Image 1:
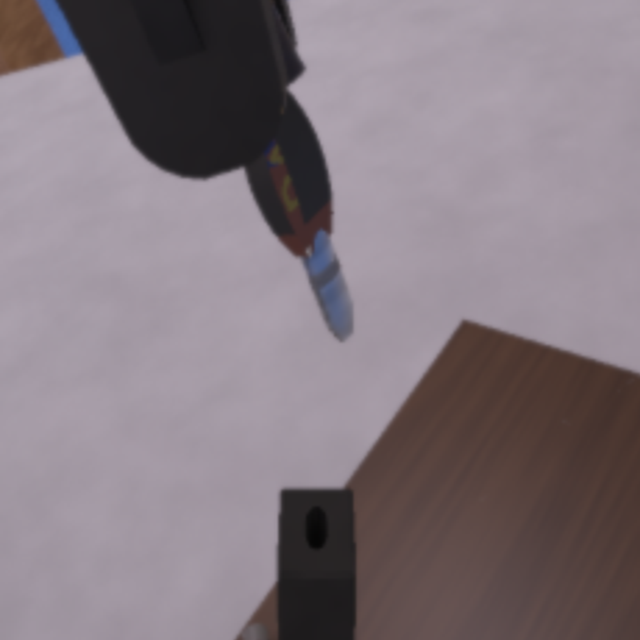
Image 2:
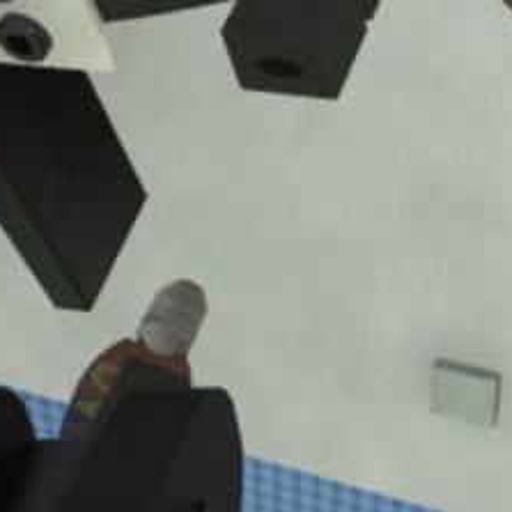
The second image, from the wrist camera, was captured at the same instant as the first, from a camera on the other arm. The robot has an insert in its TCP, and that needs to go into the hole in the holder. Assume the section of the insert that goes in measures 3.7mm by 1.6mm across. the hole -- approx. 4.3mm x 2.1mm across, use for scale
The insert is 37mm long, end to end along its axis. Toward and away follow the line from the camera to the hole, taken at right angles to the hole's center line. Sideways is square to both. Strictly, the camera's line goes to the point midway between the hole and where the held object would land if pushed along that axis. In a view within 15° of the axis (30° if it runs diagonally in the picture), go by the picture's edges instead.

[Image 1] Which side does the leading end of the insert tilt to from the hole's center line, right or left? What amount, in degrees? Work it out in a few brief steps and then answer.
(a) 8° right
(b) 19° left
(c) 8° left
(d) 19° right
Leading end at (347, 335)
10 mm back along its center line: (305, 220)
If it were straight, that would be at (348, 225)
The difference has a component of 43.3 px left
At about 13.57 px/mm, that's 43.3 / 13.57 = 3.2 mm
Its back end leans asin(3.2 / 10) = 19° that way, so its leading end points right
Final answer: d
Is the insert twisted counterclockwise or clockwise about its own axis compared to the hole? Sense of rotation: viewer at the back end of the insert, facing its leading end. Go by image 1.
Clockwise
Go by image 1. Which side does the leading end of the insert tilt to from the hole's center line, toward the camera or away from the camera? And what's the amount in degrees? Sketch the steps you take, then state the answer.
If it were straight, the insert would be seen about 50° from end-on
It's seen about 61° from end-on
Its back end leans 61 - 50 = 11° away from the camera, so its leading end points toward the camera
Final answer: Toward, 11°
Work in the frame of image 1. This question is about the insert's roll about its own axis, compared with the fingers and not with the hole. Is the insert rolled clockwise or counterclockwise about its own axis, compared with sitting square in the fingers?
Clockwise
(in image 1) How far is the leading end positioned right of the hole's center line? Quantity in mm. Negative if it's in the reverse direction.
2.4
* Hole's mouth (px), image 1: (316, 527)
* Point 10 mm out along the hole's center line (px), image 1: (316, 440)
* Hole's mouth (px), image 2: (278, 68)
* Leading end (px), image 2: (191, 285)
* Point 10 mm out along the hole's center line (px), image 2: (235, 156)
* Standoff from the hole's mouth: 20.8 mm
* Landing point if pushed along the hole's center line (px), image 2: (284, 89)
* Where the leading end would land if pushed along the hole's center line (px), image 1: (343, 528)
